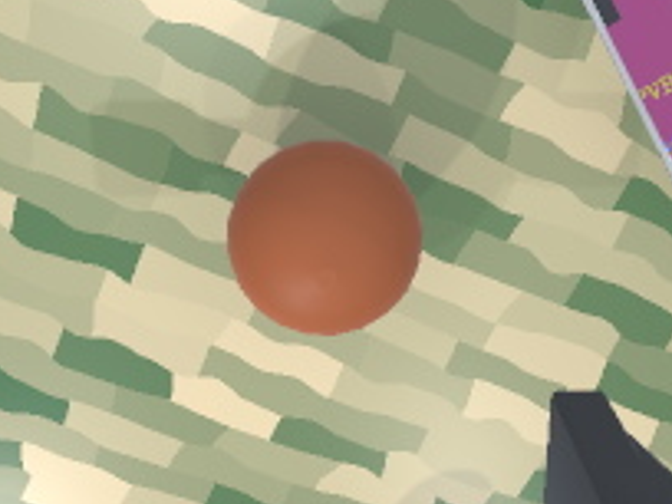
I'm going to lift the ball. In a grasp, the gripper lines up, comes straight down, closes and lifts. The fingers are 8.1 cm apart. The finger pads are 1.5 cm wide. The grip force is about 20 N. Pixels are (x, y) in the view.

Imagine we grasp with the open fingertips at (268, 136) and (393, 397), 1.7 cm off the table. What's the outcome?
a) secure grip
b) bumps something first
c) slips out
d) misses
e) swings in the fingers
a
